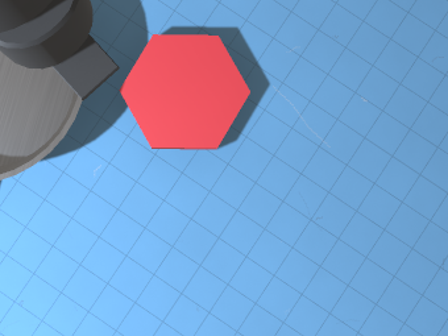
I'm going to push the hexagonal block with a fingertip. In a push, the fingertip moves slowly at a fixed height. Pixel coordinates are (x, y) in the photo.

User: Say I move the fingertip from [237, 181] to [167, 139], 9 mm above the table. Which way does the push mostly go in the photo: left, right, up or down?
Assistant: left

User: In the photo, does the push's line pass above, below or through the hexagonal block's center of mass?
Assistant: Below it

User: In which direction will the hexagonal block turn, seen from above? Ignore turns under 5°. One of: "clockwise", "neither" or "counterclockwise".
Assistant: clockwise
